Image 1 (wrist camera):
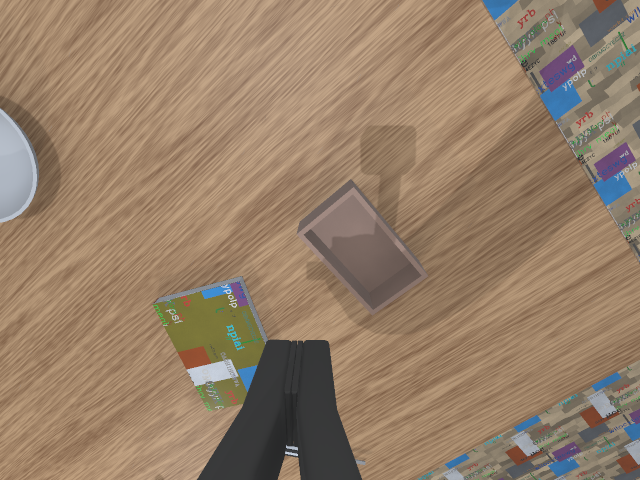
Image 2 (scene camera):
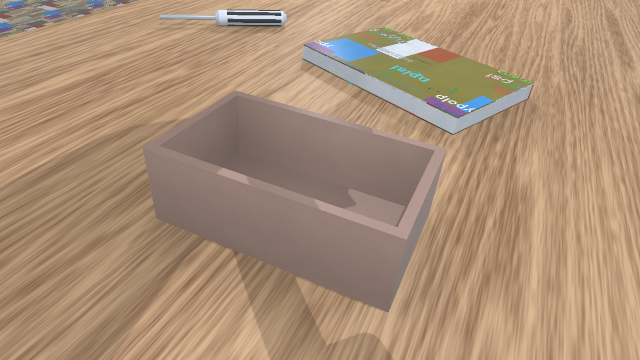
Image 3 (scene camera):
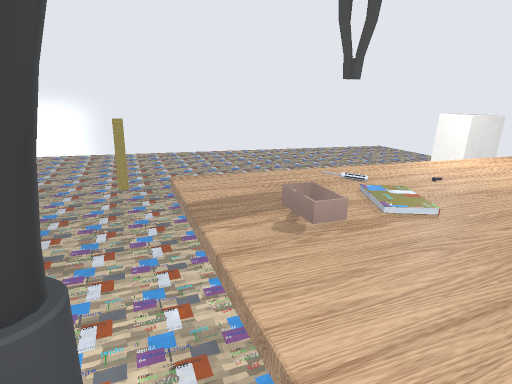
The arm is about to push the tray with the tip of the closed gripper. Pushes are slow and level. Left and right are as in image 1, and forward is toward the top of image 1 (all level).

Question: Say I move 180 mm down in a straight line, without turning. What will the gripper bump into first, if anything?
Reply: The tray
